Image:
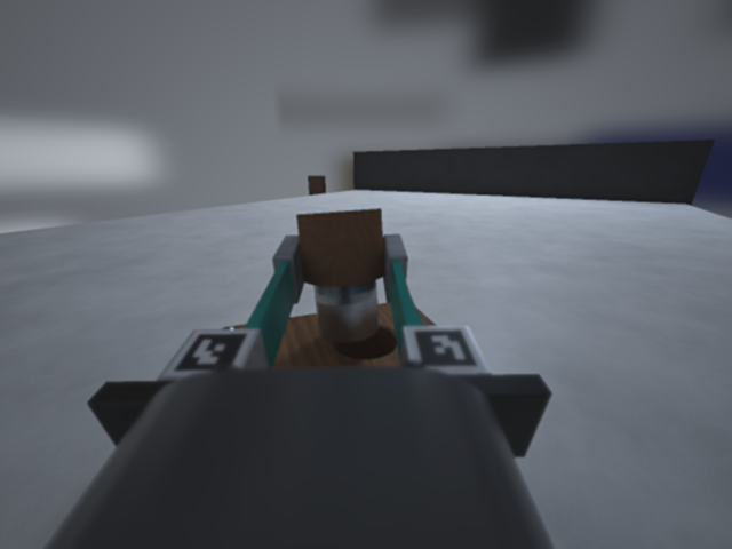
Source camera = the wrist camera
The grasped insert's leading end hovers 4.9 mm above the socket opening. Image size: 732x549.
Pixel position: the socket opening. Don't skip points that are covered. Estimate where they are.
(365,339)
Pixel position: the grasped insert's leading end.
(349,330)
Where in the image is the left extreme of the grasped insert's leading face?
(320,332)
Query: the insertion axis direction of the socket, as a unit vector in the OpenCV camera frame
[0.01, 0.94, 0.34]
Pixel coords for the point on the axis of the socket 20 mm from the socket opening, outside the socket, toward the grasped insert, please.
(365,300)
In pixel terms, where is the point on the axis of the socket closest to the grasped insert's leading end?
(365,330)
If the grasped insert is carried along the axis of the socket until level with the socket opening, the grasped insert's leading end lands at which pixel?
(349,339)
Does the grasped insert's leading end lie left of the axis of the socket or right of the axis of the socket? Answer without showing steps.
Left
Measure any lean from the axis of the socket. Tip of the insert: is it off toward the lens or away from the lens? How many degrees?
Toward the lens, 8°
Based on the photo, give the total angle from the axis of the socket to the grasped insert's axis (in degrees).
8
